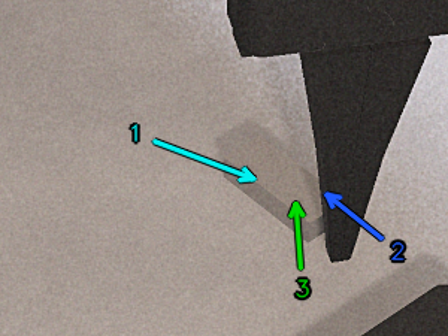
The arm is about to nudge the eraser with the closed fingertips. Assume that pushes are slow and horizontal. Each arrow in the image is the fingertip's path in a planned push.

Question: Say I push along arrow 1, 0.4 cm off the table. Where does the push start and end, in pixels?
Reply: From (154, 141) to (253, 178)

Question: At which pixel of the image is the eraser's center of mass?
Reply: (283, 187)

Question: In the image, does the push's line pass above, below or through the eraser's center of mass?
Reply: Through it

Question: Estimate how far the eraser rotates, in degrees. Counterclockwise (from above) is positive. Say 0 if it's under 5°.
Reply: 0
